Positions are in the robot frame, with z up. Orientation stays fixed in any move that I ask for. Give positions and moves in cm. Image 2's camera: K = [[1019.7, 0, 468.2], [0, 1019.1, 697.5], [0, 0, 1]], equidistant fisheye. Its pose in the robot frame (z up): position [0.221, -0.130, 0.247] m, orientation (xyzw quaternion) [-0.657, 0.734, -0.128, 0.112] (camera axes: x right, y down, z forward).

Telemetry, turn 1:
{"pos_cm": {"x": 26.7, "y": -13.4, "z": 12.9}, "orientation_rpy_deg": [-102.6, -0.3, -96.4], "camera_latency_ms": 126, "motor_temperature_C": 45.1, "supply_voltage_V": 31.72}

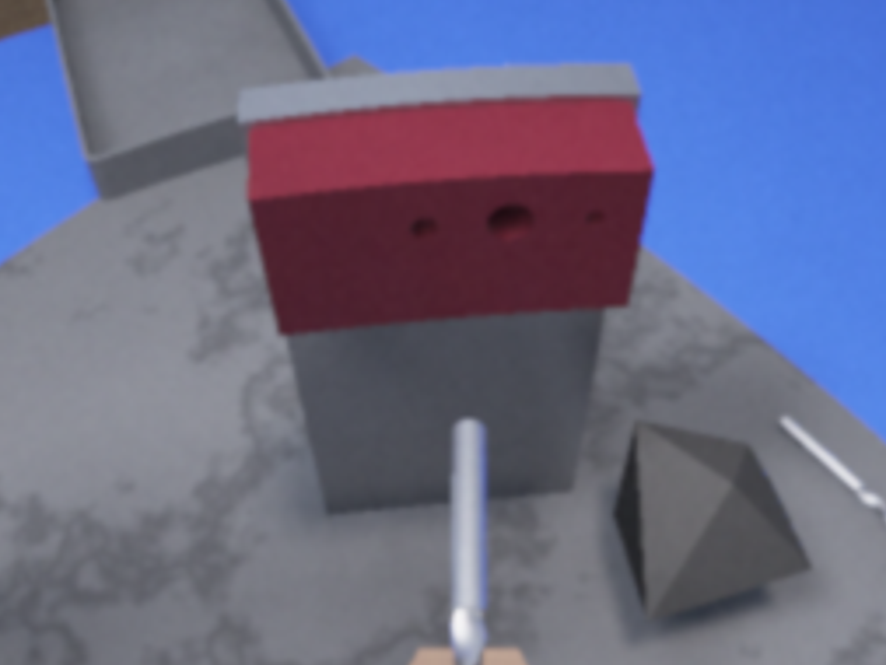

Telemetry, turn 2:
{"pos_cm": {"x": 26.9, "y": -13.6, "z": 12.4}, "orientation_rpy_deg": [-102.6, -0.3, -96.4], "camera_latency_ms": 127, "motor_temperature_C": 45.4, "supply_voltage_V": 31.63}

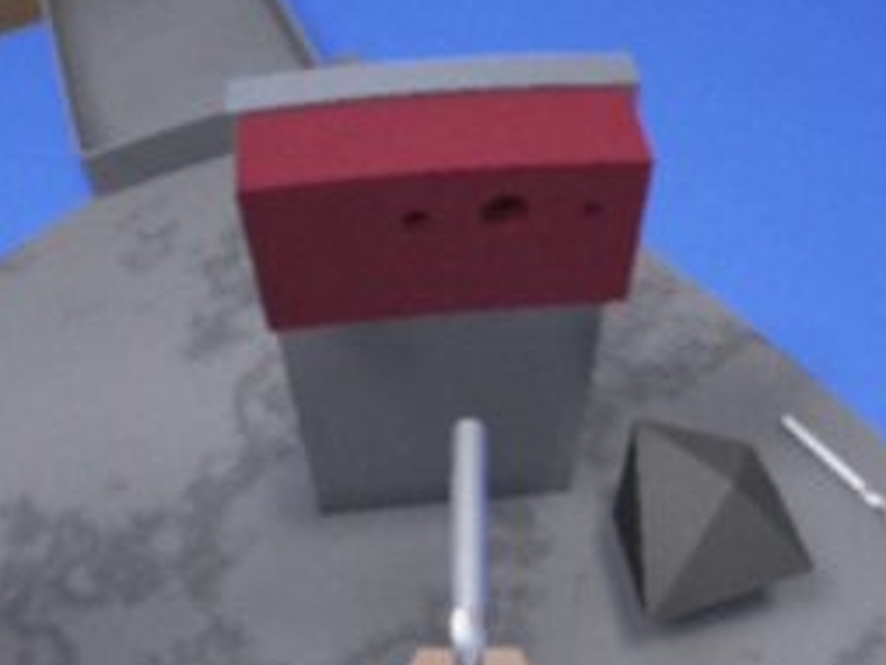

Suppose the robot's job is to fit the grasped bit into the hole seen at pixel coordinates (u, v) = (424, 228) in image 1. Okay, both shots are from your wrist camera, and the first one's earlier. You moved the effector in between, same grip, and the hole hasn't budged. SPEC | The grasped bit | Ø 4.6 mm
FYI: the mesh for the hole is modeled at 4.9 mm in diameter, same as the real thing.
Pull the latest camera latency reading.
127 ms
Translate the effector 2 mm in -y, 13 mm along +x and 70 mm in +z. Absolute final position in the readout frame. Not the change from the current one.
{"x": 28.2, "y": -13.8, "z": 19.4}
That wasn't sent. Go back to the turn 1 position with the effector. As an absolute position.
{"x": 26.7, "y": -13.4, "z": 12.9}
